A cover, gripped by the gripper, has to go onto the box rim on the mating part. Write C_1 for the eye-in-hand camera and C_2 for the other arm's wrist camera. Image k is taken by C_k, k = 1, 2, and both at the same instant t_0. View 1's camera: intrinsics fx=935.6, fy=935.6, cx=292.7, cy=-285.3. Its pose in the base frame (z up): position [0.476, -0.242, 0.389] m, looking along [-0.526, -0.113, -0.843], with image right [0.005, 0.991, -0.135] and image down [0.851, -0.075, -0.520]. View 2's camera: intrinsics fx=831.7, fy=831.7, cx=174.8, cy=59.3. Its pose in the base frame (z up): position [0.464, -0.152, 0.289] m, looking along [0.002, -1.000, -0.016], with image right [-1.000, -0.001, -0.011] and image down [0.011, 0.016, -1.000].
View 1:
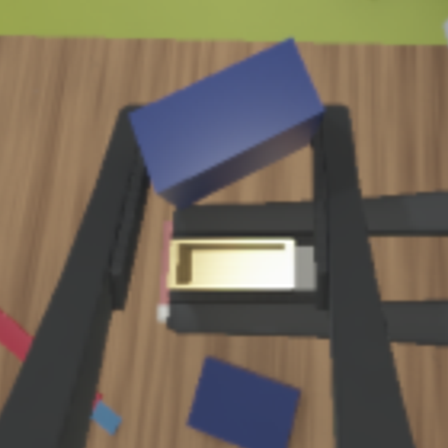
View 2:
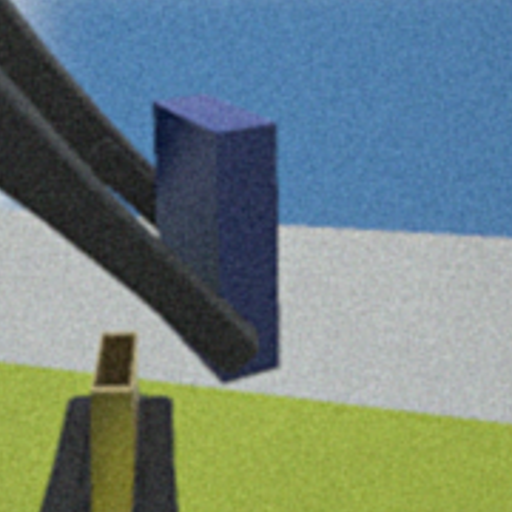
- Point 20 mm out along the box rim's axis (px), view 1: (221, 257)
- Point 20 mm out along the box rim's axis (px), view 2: (114, 224)
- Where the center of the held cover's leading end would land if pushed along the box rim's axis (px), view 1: (236, 148)
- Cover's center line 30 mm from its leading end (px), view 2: (211, 138)
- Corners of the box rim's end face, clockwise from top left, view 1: (170, 240), (293, 239), (293, 287), (167, 288)
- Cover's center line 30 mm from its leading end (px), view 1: (228, 116)
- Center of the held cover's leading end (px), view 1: (235, 145)

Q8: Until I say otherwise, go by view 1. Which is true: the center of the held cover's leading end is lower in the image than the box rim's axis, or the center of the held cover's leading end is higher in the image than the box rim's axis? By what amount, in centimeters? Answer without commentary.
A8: Higher, 1.43 cm

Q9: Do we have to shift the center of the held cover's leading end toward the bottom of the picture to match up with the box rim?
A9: Yes

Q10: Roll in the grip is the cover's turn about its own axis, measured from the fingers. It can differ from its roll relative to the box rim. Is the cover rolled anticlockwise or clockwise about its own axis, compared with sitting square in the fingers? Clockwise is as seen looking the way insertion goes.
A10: Anticlockwise

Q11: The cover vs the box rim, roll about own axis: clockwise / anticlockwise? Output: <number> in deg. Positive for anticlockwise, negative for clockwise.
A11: 24

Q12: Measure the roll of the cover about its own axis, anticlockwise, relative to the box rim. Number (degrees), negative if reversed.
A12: 24
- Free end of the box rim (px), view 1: (231, 263)
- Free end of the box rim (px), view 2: (115, 359)

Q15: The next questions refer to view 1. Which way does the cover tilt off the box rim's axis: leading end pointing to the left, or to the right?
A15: Left

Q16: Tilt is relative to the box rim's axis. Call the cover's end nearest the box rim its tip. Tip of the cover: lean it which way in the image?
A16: Right
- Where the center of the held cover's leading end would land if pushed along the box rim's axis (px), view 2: (216, 360)

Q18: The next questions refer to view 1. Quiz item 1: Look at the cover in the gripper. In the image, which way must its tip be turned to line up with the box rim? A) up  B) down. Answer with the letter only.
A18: B

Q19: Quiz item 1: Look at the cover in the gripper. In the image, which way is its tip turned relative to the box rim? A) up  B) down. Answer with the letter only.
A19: A
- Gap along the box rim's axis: 0.25 cm
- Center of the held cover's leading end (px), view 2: (216, 343)

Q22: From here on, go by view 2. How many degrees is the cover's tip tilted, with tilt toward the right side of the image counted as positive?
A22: 2°

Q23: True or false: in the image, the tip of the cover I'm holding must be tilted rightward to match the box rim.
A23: False
